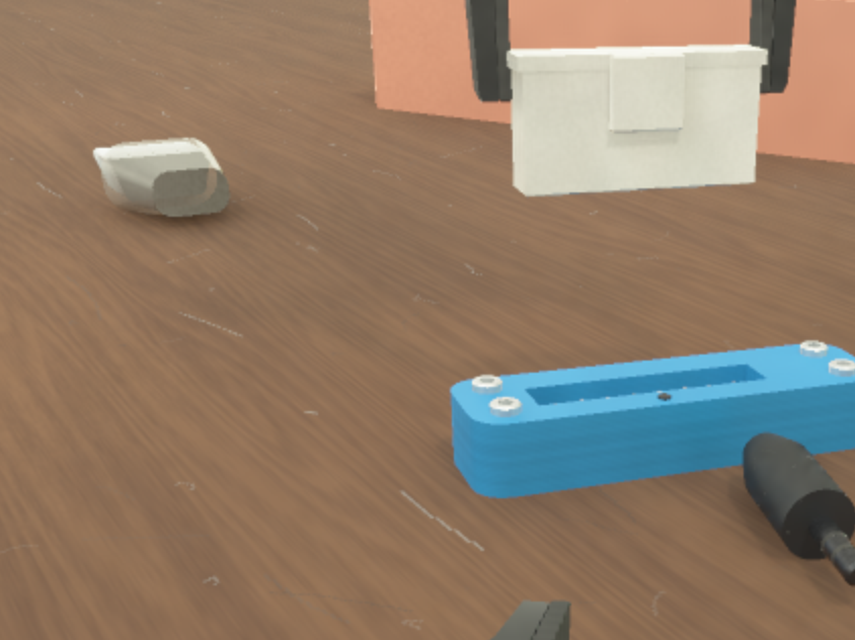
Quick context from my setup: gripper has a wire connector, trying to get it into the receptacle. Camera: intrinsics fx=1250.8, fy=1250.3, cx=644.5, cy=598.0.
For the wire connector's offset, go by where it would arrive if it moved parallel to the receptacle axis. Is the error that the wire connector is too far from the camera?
Yes

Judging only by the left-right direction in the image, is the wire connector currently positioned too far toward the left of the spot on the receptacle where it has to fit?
Yes

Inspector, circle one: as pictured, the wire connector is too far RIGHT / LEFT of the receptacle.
Left
